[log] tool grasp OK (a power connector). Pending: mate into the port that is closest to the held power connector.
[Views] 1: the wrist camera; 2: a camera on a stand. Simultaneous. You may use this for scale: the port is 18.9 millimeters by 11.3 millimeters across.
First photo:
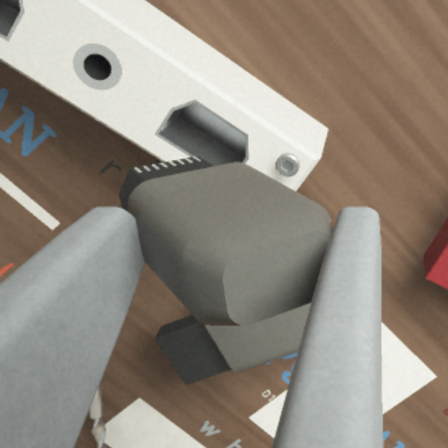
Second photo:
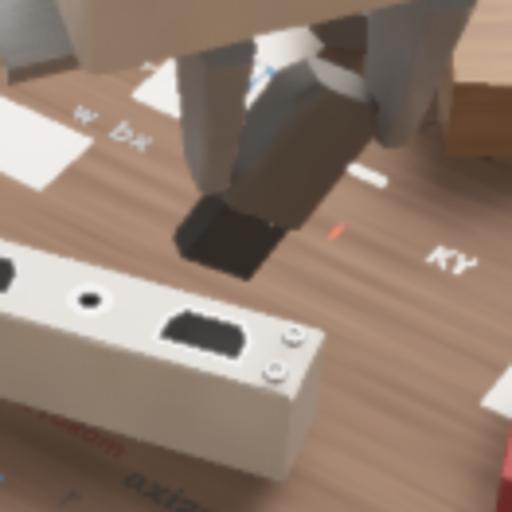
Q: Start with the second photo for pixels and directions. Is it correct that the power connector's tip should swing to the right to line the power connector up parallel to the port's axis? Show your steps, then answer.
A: Tip at [206, 254]
30 mm back along its center line: [289, 149]
If it were straight, that would be at [212, 146]
The difference has a component of 77.2 px to the right
At about 4.88 px/mm, that's 77.2 / 4.88 = 15.8 mm
Its rear end leans asin(15.8 / 30) = 32° that way, so its tip points to the left
Final answer: Yes
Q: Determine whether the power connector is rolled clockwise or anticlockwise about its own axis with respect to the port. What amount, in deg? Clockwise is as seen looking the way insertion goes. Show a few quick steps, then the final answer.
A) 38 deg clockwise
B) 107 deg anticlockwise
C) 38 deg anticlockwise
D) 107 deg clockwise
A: Across its tip, its midline runs from [172, 242] to [239, 266]
Matched to the port, that would run from [171, 227] to [241, 281]
So it's rolled about 38° anticlockwise
Final answer: C
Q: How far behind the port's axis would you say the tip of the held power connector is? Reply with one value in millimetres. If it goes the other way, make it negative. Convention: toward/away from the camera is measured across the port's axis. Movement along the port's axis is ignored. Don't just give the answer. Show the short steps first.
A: The second photo: tip at [206, 254], port at [205, 333]
The first photo: tip at [168, 188], port at [207, 138]
Let g be the gap along the axis, d the offset away from the second photo's camera, and s the offset to the right in the second photo
s ≈ -0.8 mm
In the second photo it looks 16.6 mm out along the axis: 0.71 g + 0.7 d = 16.6
In the first photo it looks 12.4 mm out along the axis: 0.38 g - 0.85 d - 0.36 s = 12.4
Solving: g = 26.0 mm, d = -2.6 mm
Final answer: -2.6
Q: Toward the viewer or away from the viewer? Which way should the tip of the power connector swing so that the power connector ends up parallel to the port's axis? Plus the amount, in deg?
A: Away, 15 deg
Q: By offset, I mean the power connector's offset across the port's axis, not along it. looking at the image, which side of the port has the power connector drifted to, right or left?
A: left
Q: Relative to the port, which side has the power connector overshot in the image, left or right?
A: Left
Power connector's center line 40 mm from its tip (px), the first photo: [256, 256]
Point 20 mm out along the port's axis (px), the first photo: [183, 167]
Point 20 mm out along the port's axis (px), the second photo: [209, 266]
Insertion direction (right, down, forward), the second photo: [-0.01, 0.73, 0.69]
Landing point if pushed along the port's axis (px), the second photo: [201, 341]
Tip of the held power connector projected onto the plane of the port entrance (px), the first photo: [202, 147]
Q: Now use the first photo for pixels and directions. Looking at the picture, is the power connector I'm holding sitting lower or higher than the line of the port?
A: lower
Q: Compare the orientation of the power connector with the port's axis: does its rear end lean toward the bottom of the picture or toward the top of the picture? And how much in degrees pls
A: Up, 1 deg
